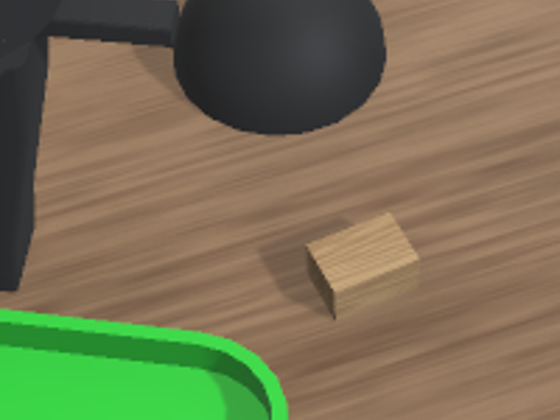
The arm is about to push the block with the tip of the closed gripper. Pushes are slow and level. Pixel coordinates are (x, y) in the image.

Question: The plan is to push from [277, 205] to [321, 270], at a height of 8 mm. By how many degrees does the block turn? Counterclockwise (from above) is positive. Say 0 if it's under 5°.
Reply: 48
